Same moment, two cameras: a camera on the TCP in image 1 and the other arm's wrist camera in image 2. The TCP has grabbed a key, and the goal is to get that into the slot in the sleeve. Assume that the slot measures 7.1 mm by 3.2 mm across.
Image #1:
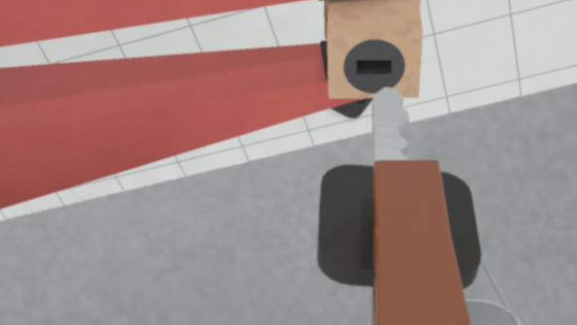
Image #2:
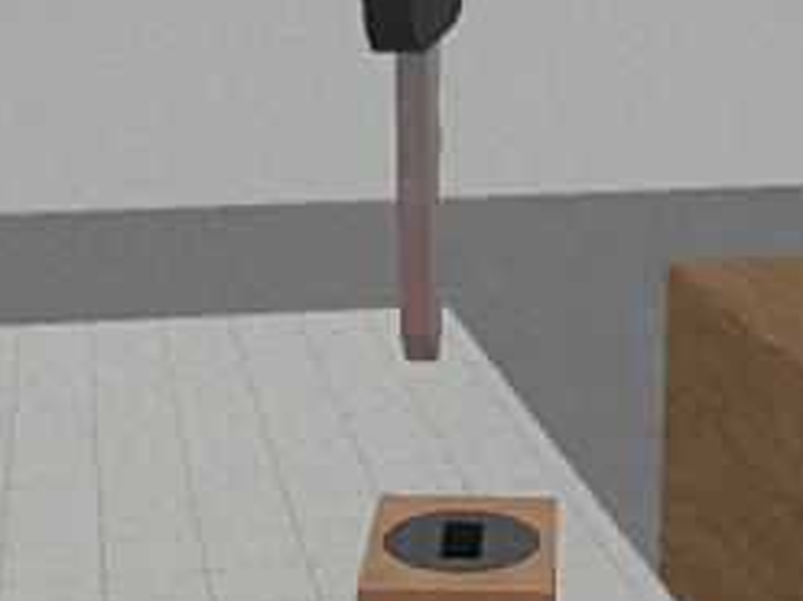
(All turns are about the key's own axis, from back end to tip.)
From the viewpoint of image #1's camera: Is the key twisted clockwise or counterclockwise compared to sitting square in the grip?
Clockwise
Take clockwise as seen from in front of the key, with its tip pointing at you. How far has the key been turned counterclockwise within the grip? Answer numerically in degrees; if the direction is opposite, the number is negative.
+6
